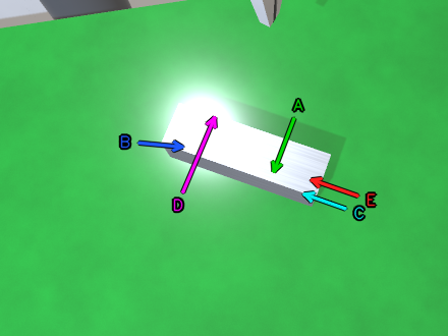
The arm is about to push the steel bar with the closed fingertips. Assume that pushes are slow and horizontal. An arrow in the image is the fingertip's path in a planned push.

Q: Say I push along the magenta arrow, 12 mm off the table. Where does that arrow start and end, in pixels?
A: From [182, 192] to [214, 118]

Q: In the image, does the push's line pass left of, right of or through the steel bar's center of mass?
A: Left of it

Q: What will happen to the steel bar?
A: It slides, and turns clockwise by about 40° (seen from above).
